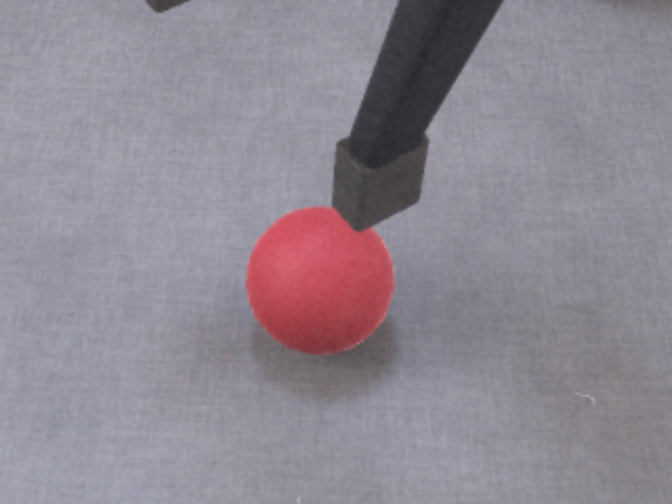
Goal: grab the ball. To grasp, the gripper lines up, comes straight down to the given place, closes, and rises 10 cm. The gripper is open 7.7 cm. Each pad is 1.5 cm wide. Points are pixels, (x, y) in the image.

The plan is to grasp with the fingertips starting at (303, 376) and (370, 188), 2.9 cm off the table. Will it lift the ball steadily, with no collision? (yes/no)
yes
